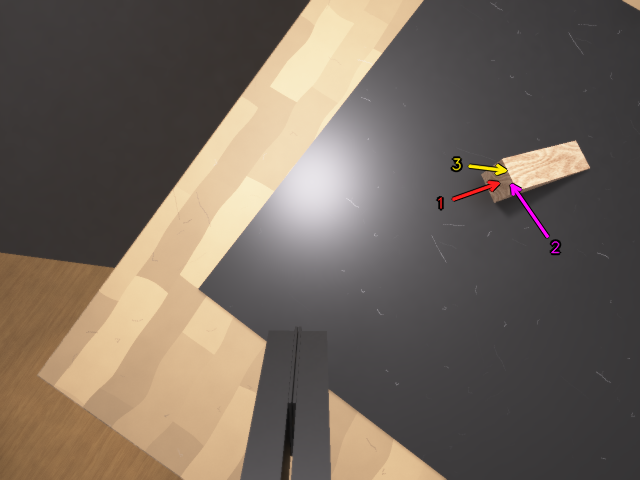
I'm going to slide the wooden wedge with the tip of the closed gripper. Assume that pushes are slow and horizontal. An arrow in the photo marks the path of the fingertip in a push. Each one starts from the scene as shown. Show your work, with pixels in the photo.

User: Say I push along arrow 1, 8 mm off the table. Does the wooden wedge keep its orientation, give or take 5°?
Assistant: Center of mass: (529, 171)
Path: (453, 199) to (497, 183)
The line of the push goes through the center of mass.
That leaves almost no lever to turn it.
Answer: Yes.

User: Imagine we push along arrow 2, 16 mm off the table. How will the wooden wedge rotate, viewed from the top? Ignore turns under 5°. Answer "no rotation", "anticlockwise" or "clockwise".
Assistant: Center of mass: (529, 171)
Path: (547, 236) to (512, 185)
Looking along the push, its line passes 24 mm left of the center of mass.
Pushing on the left turns it clockwise.
Answer: clockwise
